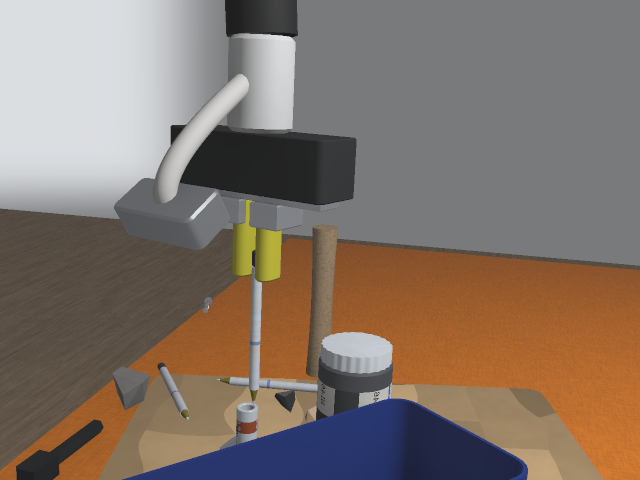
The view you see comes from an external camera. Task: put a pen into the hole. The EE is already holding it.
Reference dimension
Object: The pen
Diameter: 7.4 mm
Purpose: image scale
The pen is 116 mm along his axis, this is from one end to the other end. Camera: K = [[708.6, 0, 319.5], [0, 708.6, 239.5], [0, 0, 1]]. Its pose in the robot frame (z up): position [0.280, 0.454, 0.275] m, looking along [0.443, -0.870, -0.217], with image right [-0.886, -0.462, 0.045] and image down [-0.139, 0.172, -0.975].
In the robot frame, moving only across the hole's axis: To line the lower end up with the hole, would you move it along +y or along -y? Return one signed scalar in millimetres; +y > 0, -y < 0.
-0.3
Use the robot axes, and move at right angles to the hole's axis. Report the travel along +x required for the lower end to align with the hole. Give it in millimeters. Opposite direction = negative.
5.6
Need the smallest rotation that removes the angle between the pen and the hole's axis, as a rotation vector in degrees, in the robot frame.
[0, 0, 0]
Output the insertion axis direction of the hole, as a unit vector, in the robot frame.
[0.00, 0.00, -1.00]
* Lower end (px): (253, 404)
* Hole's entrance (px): (247, 406)
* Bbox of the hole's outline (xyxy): [240, 403, 253, 409]
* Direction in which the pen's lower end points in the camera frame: [-0.04, 0.98, 0.22]
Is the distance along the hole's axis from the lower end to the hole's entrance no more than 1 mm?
No
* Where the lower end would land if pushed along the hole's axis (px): (253, 408)
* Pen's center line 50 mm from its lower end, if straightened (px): (255, 340)
